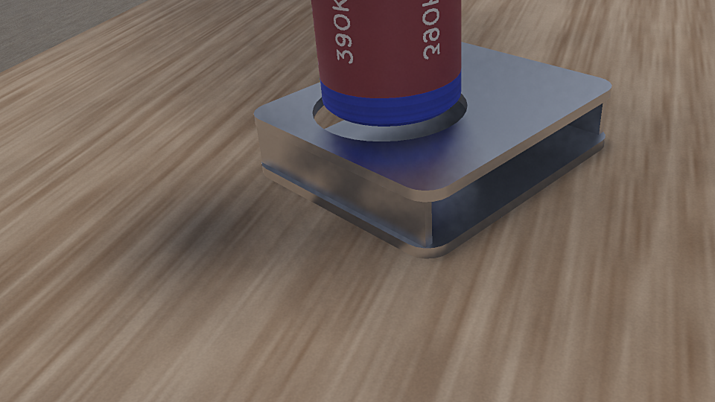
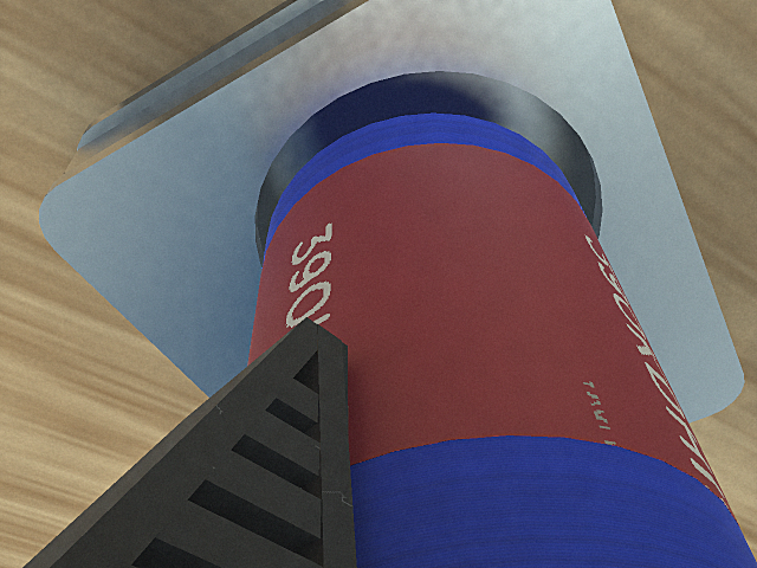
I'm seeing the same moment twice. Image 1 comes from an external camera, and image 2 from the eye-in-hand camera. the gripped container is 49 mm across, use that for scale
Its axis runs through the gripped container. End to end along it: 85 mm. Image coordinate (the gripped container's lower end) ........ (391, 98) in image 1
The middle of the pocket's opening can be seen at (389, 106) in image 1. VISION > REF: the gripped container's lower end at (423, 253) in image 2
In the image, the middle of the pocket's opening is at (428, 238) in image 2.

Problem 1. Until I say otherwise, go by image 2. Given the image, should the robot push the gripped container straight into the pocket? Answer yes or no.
Yes. It's lined up and straight, so guide it straight in.
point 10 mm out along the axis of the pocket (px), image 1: (388, 80)
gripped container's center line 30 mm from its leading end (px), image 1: (387, 15)
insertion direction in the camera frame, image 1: [0.06, 0.85, 0.52]
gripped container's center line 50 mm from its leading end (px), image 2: (466, 531)
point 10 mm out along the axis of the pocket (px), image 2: (435, 275)
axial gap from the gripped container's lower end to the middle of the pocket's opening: 3.3 mm
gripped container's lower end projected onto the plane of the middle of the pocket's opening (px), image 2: (421, 241)
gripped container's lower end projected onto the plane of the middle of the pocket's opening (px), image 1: (392, 107)
